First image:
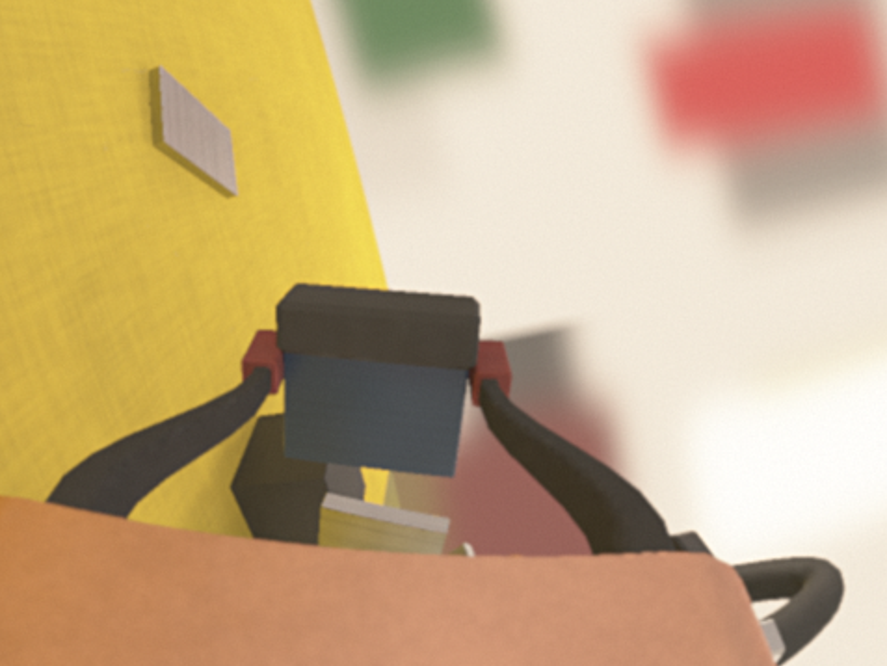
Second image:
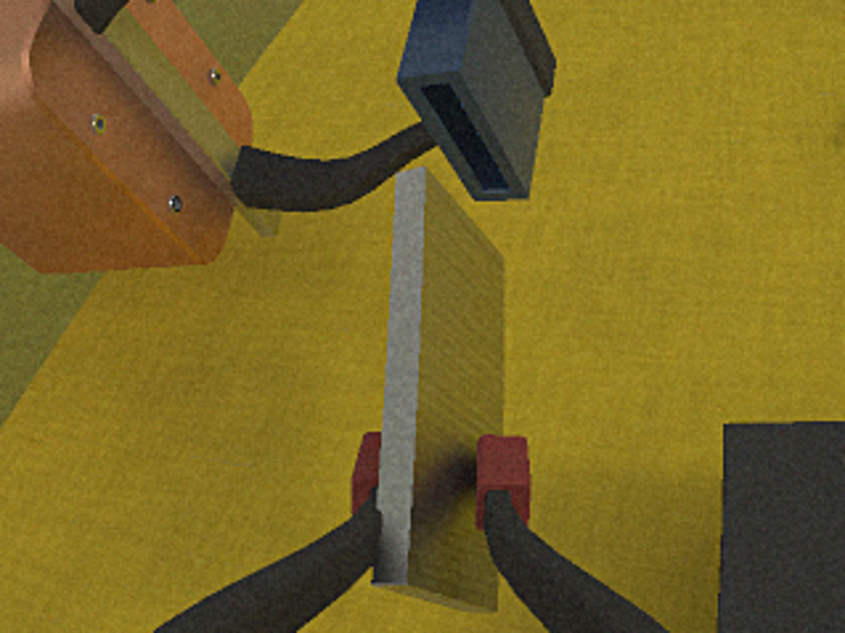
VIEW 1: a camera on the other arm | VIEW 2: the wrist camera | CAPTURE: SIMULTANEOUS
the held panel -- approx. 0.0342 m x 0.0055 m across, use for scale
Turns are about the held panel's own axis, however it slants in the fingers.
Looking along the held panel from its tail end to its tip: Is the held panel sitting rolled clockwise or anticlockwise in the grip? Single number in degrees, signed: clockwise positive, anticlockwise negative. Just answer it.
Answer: -24
